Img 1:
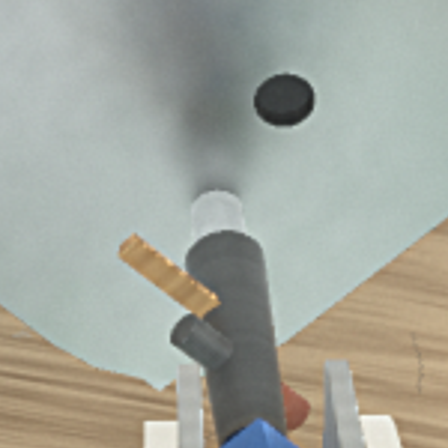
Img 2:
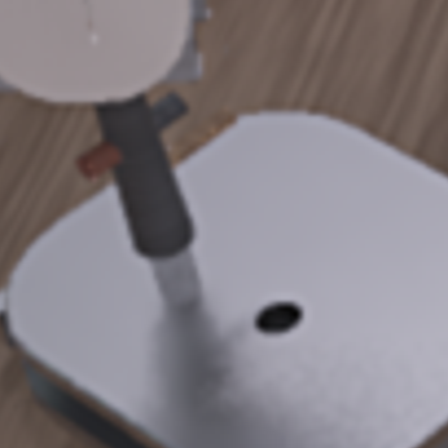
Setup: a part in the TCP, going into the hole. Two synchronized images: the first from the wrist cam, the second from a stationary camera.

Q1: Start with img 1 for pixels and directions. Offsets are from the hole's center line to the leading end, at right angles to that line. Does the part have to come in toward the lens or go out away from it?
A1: in

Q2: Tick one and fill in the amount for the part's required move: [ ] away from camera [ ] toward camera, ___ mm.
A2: Toward camera, 11.5 mm

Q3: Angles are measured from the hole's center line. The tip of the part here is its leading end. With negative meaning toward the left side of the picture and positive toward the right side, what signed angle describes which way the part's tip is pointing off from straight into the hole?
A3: -3°

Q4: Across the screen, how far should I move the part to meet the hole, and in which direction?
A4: 7.8 mm to the right

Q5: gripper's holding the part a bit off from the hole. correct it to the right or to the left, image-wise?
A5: to the right
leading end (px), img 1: [216, 211]
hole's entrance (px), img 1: [284, 100]
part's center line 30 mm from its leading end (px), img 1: [248, 410]
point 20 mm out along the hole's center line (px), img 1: [302, 216]
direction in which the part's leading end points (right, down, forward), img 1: [-0.07, -0.53, 0.85]
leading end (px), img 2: [181, 290]
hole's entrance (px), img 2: [278, 318]
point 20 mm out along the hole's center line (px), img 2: [243, 191]
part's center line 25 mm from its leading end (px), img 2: [131, 138]
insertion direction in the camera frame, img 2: [0.09, 0.78, 0.62]
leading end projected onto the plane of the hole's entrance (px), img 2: [182, 294]
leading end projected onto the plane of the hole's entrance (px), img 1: [216, 207]

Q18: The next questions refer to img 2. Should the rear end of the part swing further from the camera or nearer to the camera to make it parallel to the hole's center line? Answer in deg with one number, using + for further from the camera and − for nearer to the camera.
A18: 3

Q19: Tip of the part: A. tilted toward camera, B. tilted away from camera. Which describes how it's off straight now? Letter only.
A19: B
